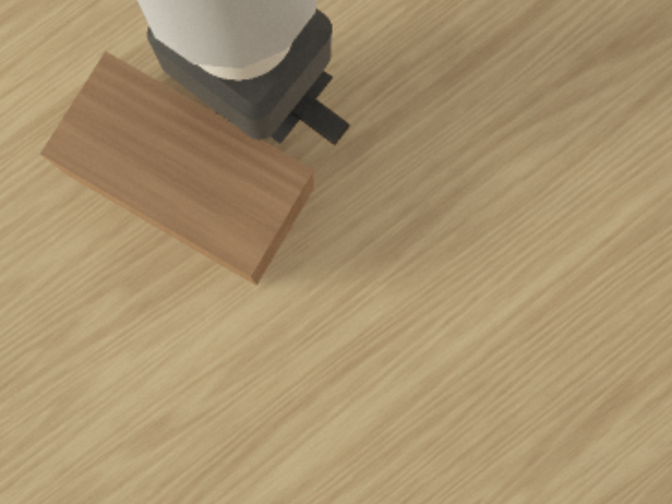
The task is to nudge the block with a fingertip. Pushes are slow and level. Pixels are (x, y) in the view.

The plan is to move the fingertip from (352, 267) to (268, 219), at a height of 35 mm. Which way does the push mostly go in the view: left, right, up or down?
left

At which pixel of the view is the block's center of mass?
(183, 172)

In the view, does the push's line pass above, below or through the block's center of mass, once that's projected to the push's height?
Through it

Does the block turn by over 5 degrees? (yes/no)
no
